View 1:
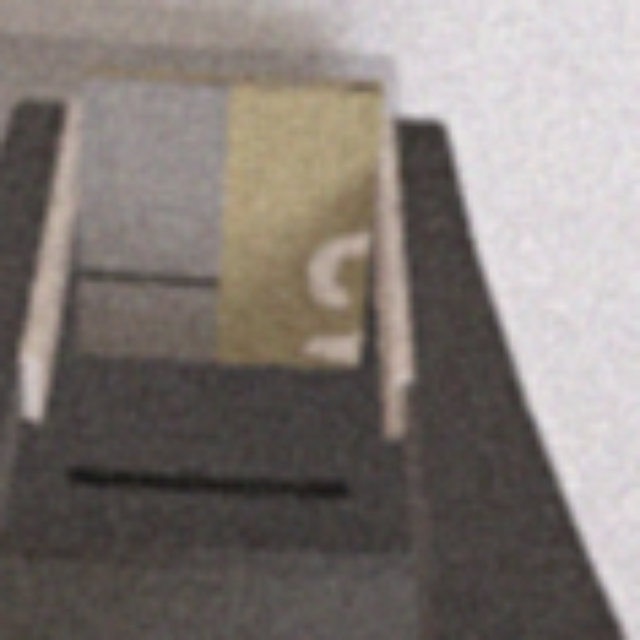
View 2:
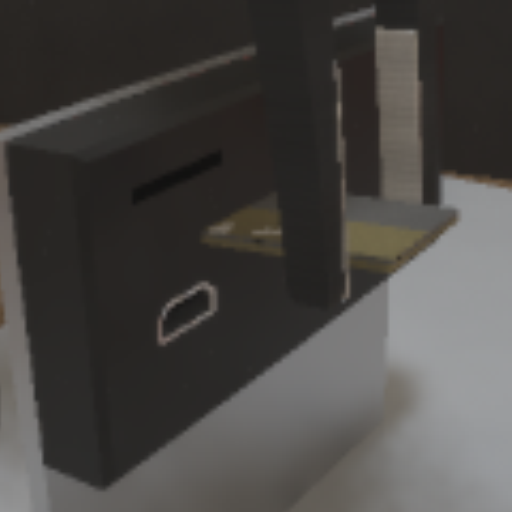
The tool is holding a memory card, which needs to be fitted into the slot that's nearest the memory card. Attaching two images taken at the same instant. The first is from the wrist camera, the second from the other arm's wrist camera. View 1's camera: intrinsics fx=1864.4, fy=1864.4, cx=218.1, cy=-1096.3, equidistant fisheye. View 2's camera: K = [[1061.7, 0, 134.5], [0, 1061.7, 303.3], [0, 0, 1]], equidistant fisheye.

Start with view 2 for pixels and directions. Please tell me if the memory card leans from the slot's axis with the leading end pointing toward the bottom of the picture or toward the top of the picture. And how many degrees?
down, 3.5°
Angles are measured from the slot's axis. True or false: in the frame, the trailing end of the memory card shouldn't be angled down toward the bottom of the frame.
False
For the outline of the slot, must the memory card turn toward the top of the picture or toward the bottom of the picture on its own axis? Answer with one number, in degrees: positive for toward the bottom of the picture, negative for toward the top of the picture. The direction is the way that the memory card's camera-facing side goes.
0.6
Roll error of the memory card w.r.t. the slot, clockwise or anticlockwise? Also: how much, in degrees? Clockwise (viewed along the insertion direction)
clockwise, 0.6°
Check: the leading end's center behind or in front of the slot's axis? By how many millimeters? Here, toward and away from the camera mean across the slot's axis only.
behind, 1.7 mm
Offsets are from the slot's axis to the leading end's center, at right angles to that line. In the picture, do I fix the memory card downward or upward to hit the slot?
Fix it upward in the picture.
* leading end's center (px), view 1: [217, 355]
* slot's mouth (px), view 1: [208, 485]
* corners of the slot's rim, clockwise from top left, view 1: [69, 466], [348, 480], [349, 498], [66, 484]
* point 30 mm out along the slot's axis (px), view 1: [227, 240]
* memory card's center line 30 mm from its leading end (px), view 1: [231, 100]
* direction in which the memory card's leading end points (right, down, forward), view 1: [-0.04, 1.00, -0.02]
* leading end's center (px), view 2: [245, 213]
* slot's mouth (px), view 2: [179, 175]
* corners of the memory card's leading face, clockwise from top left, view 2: [201, 230], [284, 186], [284, 198], [203, 243]
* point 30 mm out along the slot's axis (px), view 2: [337, 206]
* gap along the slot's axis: 13.0 mm
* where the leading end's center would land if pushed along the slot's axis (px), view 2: [181, 200]
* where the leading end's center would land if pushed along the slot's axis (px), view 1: [209, 454]
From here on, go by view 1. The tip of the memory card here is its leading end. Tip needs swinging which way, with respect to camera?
Toward the camera.
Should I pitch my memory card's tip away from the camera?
No.
